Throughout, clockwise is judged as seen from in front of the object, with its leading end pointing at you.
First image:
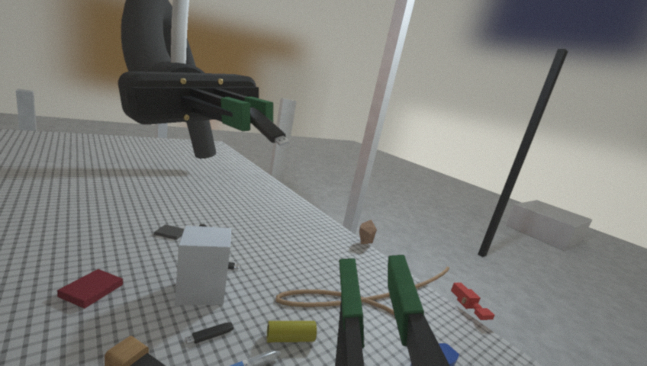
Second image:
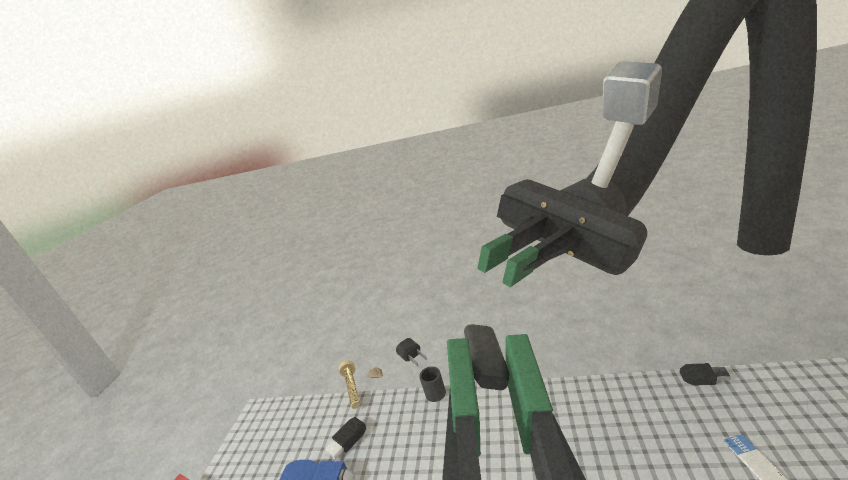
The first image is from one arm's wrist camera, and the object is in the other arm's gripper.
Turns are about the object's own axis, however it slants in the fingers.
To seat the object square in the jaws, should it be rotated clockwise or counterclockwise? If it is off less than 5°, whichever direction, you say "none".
clockwise
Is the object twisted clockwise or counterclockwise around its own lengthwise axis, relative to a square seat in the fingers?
counterclockwise
